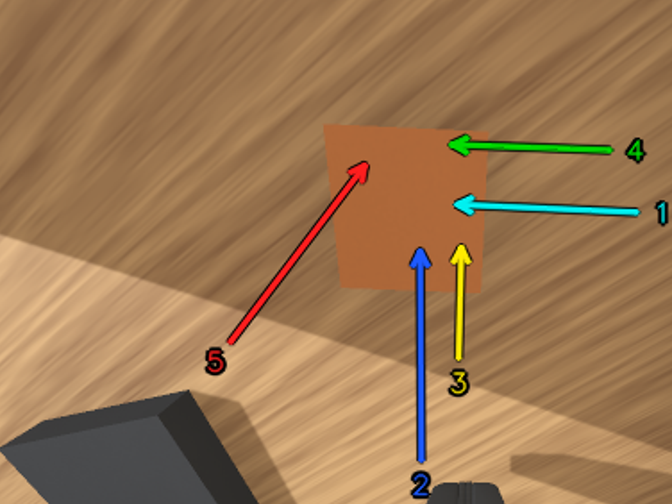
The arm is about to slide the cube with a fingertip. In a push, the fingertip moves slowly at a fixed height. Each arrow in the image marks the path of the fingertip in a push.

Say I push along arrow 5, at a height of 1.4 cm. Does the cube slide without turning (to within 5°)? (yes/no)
no
